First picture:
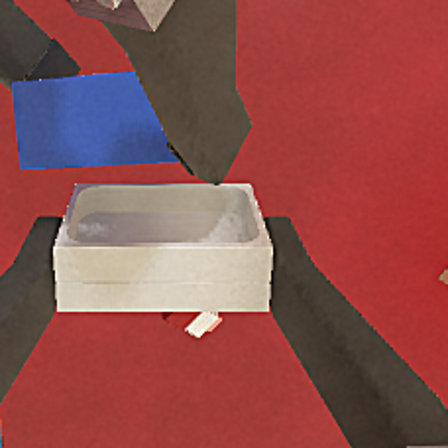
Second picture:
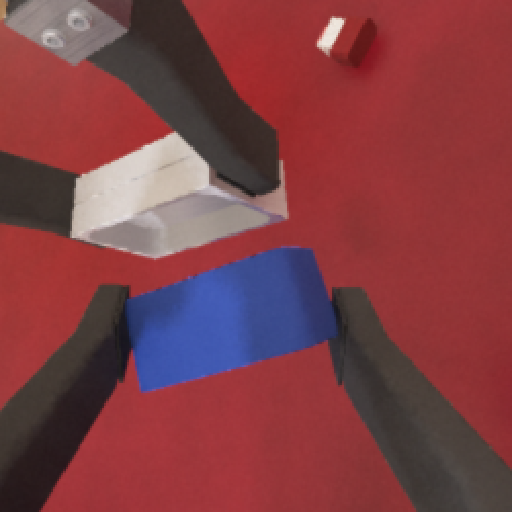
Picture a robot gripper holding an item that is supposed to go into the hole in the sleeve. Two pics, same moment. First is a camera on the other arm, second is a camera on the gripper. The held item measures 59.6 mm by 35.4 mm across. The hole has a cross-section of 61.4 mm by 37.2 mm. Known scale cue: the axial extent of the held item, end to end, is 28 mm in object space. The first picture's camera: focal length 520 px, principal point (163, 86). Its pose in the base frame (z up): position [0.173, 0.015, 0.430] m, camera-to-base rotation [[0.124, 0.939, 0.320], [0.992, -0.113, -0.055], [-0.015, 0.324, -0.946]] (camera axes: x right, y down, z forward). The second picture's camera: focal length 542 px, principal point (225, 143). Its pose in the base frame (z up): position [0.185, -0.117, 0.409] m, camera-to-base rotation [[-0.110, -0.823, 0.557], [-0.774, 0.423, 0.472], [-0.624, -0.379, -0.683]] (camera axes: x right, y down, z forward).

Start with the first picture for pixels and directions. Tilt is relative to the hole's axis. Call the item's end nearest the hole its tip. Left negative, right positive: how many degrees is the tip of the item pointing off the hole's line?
5°
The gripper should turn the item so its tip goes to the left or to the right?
So the tip goes to the left.
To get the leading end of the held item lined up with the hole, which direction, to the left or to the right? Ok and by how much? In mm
14.8 mm right
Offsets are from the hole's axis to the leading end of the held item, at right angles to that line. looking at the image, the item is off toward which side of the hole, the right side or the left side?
the left side
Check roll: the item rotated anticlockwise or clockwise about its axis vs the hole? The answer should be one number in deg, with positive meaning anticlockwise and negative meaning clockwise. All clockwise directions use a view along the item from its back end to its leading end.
-11
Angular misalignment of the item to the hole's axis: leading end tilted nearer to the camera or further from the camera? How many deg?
15° nearer
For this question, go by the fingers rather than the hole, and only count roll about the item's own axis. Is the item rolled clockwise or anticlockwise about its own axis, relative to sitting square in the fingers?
Anticlockwise
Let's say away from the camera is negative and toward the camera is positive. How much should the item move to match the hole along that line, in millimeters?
+5.0 mm
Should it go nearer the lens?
Yes
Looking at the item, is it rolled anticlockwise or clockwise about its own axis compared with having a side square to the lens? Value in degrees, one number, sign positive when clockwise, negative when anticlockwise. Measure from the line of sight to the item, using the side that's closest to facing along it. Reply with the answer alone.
18
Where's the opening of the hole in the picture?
(163, 211)
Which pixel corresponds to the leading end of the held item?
(118, 155)
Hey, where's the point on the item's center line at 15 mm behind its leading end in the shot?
(114, 111)
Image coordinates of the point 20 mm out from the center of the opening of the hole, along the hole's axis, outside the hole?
(163, 157)
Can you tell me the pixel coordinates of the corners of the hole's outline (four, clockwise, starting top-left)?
(81, 185), (244, 185), (263, 242), (62, 242)
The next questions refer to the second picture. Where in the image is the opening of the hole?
(177, 228)
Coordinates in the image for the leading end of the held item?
(219, 274)
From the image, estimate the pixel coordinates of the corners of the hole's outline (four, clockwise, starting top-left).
(80, 237), (208, 190), (277, 220), (154, 256)
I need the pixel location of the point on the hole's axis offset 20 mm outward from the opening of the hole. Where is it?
(177, 285)
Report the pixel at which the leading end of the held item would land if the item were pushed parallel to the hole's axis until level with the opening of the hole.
(217, 221)
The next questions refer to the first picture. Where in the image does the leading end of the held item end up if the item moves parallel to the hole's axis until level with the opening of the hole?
(120, 205)
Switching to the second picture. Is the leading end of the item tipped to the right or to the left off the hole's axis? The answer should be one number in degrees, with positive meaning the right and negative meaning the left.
-13
